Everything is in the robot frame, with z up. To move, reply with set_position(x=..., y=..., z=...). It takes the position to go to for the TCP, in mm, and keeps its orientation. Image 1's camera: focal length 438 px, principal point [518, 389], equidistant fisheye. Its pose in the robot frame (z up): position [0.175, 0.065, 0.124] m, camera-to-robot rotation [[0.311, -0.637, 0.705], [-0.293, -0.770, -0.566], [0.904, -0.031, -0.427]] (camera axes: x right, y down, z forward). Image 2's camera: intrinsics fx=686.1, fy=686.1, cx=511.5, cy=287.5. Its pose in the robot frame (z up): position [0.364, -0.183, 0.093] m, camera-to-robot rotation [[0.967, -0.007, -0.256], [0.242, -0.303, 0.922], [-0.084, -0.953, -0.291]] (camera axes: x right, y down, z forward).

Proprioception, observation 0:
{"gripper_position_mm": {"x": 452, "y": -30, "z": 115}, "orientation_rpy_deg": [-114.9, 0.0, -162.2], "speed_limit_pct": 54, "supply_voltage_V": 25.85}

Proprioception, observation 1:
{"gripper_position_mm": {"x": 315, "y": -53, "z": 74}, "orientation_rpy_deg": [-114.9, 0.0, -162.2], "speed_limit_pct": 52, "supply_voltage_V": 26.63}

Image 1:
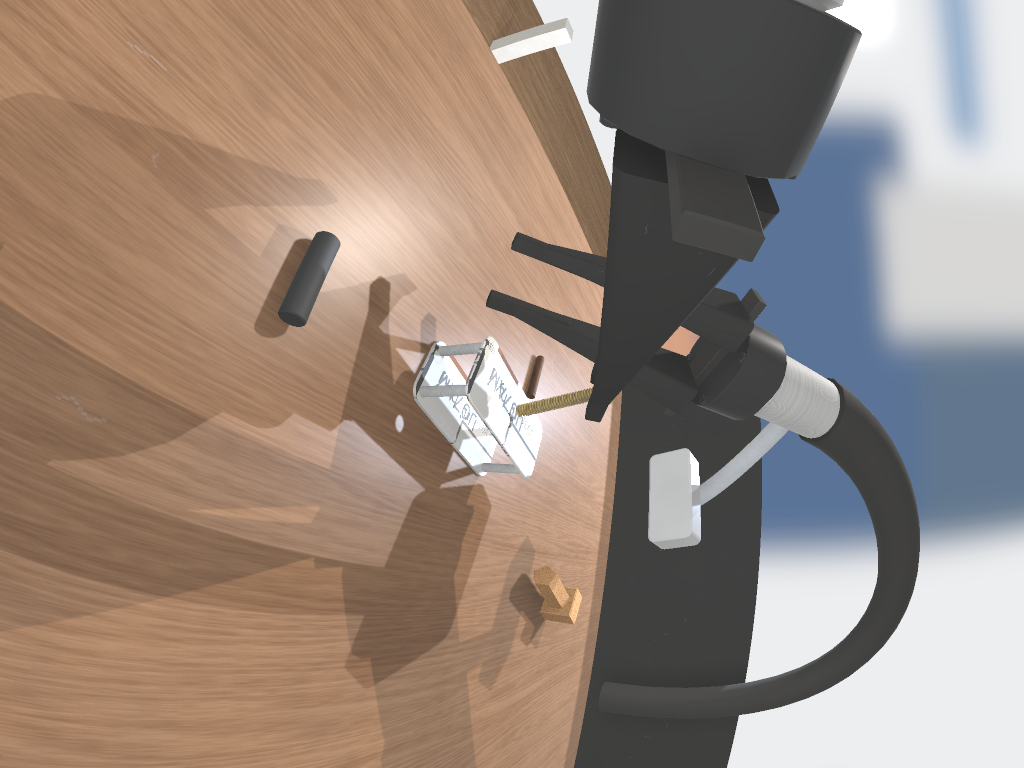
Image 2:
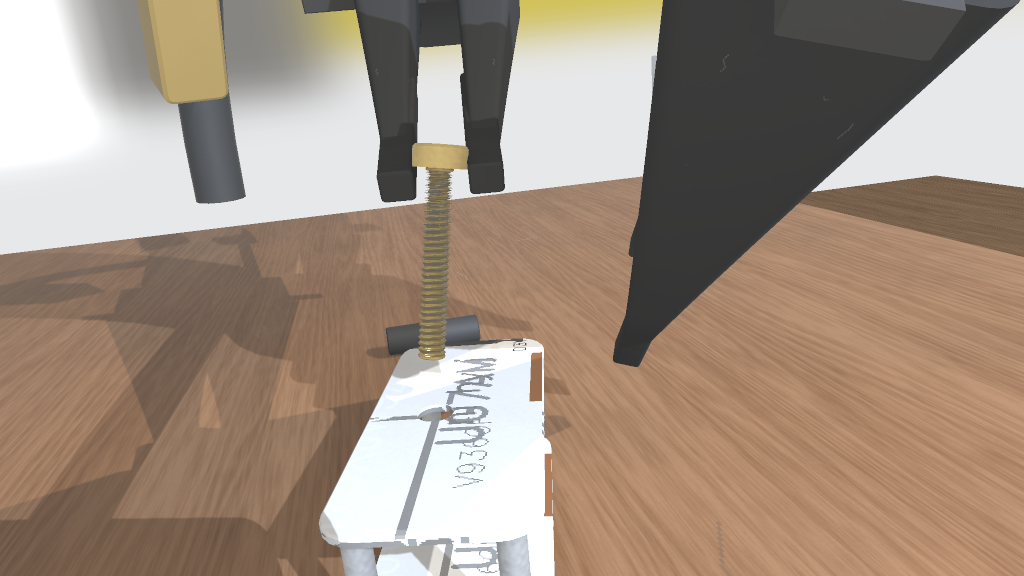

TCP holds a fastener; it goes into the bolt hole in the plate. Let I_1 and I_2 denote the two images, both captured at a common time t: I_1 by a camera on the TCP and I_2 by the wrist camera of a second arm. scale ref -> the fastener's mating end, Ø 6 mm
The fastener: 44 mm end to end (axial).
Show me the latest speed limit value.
52%
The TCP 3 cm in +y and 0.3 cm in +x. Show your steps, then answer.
Now at {"x": 315, "y": -53, "z": 74}
Move by {"x": 3, "y": 30, "z": 0}
x: 315 + 3 = 318
y: -53 + 30 = -23
z: 74 + 0 = 74
So: set_position(x=318, y=-23, z=74)
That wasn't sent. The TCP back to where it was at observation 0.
set_position(x=452, y=-30, z=115)
